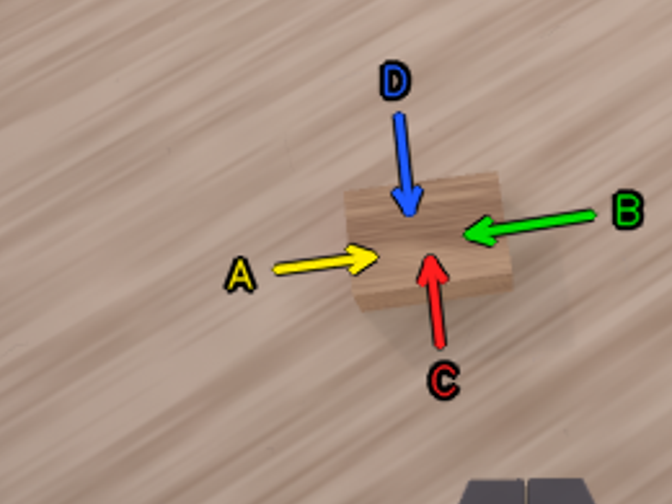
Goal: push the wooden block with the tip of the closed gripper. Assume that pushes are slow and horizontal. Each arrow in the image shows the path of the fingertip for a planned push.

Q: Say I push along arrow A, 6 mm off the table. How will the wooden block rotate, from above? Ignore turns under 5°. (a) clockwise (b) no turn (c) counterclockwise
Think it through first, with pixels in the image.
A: The push goes from (277, 269) to (372, 256).
In the image, it goes mostly right.
The center of mass is at (429, 241). Projected to the push's height, it's at (430, 245).
The push's line passes through the center of mass.
Pushing right, through the center of mass, slides it with almost no turn.
Answer: b
